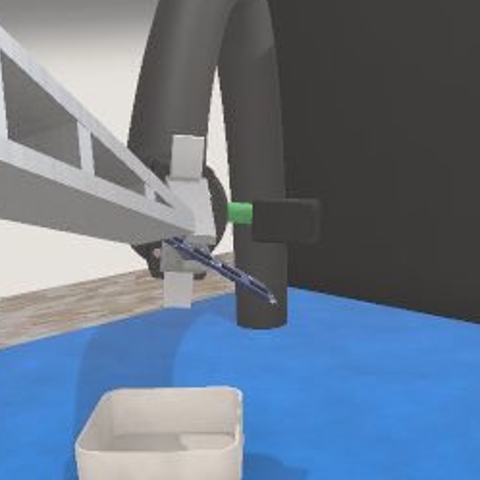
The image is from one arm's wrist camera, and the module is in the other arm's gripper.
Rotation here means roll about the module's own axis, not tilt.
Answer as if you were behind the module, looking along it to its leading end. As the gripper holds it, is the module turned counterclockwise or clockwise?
Counterclockwise
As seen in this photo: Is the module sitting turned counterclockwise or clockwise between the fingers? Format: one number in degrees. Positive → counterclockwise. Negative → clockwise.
-25
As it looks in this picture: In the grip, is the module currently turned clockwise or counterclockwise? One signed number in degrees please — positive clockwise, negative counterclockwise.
25
